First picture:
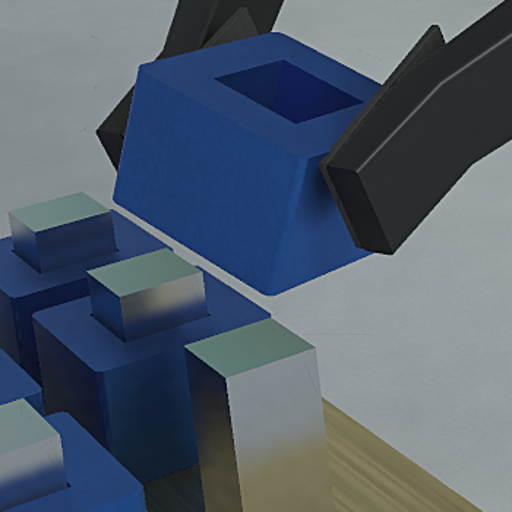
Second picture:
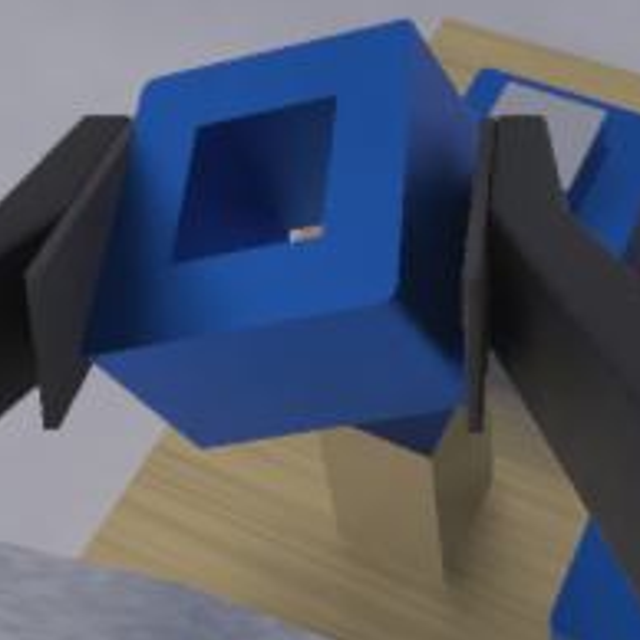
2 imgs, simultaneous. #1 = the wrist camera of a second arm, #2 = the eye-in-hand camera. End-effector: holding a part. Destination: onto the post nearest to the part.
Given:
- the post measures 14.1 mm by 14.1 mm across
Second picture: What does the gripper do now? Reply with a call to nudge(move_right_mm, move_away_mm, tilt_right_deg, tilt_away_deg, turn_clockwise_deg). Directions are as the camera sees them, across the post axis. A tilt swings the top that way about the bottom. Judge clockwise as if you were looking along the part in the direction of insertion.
nudge(4.0, 0.3, 20, 2, 22)
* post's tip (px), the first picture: [249, 346]
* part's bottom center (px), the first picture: [259, 221]
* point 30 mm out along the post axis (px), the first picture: [224, 146]
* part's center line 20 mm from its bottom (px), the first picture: [289, 91]
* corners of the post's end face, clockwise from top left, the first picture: [183, 345], [270, 317], [315, 347], [225, 378]
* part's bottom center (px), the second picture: [349, 283]
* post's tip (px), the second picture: [401, 379]
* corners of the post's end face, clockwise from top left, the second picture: [375, 307], [486, 349], [430, 459], [313, 411]
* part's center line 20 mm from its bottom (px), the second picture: [256, 178]
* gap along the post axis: 19.2 mm
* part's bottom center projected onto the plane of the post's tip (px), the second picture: [365, 388]
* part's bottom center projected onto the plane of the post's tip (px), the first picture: [274, 348]
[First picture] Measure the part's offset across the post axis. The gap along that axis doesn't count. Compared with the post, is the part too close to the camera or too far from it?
Too close
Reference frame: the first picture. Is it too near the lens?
Yes
